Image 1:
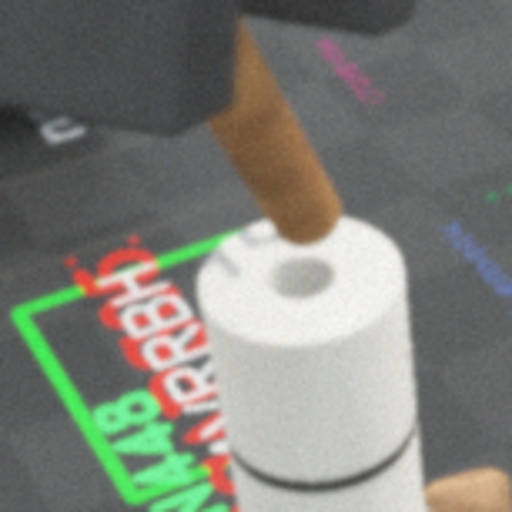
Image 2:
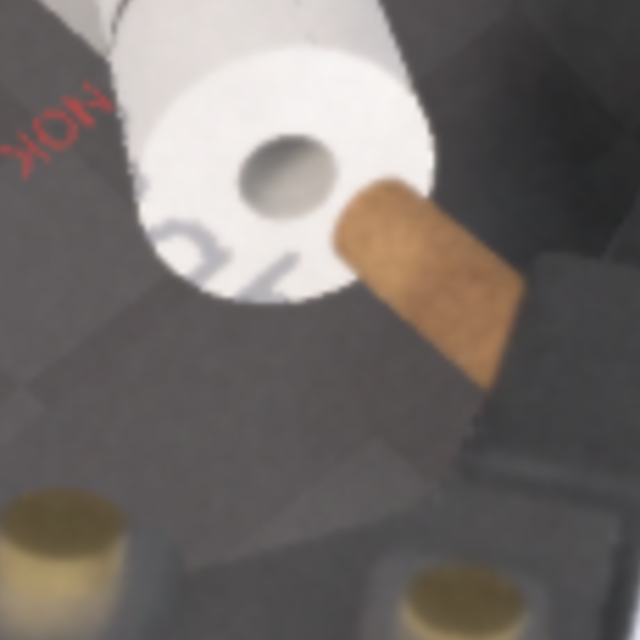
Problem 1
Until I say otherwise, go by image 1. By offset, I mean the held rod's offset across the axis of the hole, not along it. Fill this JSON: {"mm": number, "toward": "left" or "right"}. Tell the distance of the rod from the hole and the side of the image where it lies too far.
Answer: {"mm": 1, "toward": "right"}

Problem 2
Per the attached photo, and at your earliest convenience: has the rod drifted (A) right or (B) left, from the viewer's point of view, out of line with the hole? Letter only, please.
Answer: A

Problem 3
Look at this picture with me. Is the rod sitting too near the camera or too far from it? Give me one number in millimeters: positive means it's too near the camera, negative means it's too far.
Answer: +4 mm

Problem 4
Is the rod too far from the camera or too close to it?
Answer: Too close to the camera, by 4 mm.

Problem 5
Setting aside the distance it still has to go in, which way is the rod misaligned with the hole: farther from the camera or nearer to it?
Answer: Nearer

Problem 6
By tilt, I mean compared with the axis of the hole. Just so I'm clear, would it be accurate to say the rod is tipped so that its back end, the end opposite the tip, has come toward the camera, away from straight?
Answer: Yes

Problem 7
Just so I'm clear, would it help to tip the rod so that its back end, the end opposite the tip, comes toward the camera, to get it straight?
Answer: No

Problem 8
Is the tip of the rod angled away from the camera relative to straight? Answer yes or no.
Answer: yes

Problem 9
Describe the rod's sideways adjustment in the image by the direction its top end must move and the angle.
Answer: Right, 12°

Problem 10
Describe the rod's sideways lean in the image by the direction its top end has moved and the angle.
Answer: Left, 12°
